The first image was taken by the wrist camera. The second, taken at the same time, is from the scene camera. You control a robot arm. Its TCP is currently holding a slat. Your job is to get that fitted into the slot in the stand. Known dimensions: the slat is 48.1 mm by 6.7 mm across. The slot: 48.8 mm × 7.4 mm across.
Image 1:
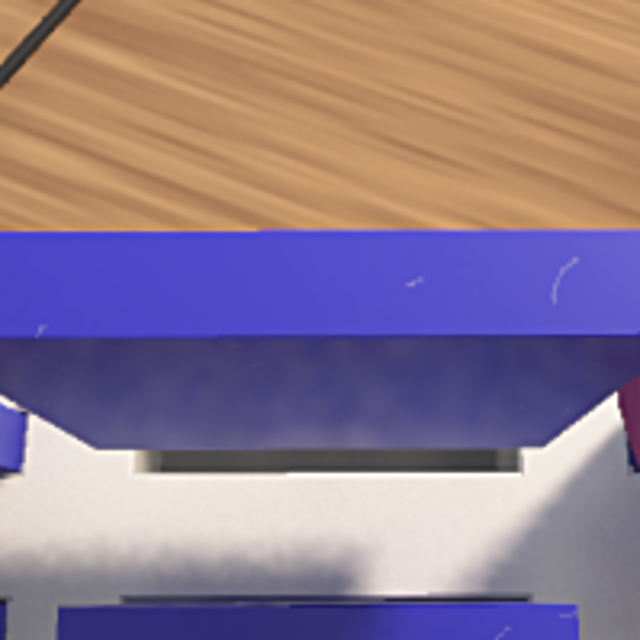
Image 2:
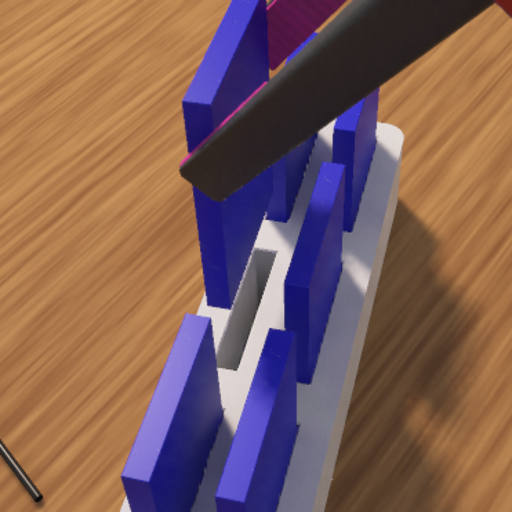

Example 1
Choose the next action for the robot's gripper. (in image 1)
It's lined up and straight, so slide it straight in.
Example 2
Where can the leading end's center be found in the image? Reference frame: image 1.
(320, 416)
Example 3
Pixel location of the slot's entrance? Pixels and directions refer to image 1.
(326, 441)
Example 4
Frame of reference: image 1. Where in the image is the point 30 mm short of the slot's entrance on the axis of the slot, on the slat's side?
(321, 411)
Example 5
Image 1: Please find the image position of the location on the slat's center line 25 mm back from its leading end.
(314, 382)
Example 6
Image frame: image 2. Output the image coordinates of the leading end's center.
(242, 246)
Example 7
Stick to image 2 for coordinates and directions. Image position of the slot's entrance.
(246, 306)
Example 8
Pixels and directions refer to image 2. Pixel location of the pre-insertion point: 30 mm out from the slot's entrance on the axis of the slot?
(241, 236)
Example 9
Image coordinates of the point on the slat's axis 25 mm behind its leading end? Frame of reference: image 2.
(237, 179)
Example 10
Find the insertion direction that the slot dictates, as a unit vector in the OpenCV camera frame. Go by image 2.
[0.06, 0.64, 0.77]
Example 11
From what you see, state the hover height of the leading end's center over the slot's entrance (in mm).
26
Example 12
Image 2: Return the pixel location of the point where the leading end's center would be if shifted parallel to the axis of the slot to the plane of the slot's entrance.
(246, 306)
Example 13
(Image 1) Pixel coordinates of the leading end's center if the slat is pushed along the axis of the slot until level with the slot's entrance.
(324, 442)
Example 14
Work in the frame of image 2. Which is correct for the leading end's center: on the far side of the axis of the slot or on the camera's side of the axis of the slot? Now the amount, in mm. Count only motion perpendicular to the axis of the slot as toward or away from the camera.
0 mm
